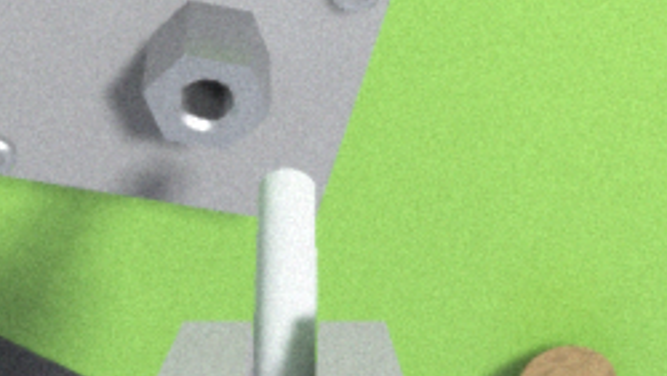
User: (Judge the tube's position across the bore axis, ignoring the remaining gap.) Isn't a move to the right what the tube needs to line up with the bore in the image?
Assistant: No
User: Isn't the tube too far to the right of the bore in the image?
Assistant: Yes
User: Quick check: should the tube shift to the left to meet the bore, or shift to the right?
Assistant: It should shift to the left.
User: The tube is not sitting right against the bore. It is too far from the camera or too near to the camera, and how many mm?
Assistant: Too near to the camera, by 4.2 mm.
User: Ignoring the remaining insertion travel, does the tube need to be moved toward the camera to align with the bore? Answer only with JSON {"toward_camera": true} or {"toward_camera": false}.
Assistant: {"toward_camera": false}
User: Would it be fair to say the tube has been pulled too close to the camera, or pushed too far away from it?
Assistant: pulled
